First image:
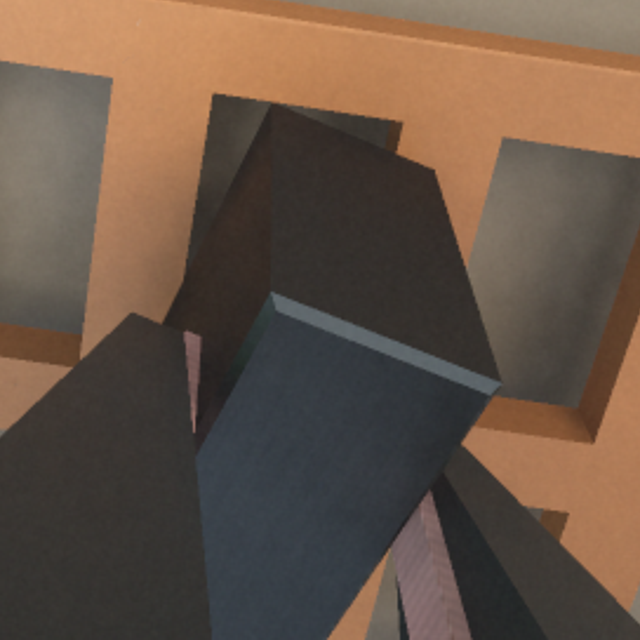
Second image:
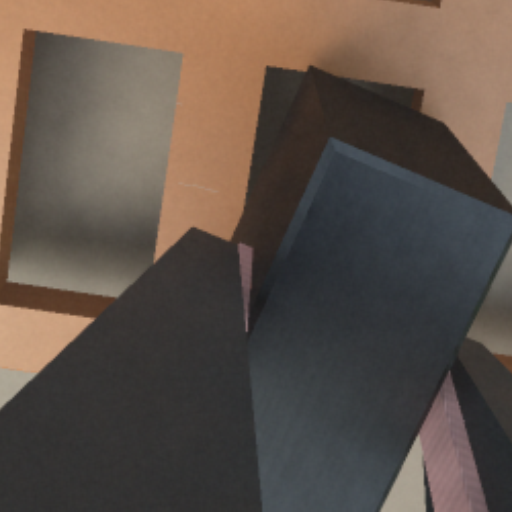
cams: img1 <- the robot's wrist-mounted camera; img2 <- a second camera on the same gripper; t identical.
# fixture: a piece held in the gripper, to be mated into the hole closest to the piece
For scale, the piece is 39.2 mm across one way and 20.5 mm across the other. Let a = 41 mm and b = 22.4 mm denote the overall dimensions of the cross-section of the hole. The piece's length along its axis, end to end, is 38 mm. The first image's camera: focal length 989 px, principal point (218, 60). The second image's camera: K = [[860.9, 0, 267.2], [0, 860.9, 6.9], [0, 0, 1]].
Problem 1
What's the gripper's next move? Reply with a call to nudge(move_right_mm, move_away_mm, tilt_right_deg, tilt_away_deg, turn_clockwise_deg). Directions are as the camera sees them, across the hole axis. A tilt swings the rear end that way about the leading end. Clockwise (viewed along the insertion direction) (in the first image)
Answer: nudge(-0.4, -0.3, 1, -1, -15)

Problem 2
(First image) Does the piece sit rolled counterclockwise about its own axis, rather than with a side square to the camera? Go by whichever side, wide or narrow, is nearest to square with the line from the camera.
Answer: No

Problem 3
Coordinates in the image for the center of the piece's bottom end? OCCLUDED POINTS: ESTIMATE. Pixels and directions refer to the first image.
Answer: (282, 264)

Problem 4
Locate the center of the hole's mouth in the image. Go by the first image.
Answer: (278, 259)

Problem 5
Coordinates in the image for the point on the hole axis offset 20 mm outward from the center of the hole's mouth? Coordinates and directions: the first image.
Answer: (282, 362)

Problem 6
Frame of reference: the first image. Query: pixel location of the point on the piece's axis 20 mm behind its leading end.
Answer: (283, 372)

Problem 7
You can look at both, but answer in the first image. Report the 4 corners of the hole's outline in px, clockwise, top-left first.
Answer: (212, 92), (403, 121), (337, 406), (167, 381)

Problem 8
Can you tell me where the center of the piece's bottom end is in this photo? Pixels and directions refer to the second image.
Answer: (319, 216)

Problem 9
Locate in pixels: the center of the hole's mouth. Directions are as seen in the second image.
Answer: (321, 216)

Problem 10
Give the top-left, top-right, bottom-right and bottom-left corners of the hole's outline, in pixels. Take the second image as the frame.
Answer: (266, 65), (424, 89), (374, 359), (223, 337)

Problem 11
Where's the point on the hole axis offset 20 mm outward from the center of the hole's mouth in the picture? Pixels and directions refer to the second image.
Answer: (330, 280)

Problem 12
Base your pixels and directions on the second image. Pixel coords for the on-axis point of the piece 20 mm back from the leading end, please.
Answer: (329, 277)

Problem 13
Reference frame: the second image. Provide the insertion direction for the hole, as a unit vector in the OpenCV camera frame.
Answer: [0.01, -0.15, 0.99]

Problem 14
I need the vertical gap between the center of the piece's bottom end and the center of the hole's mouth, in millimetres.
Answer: 0.7 mm

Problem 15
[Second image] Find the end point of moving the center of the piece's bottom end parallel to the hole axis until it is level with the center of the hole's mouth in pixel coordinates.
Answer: (318, 214)

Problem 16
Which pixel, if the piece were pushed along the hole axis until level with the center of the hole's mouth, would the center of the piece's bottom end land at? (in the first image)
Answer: (282, 261)
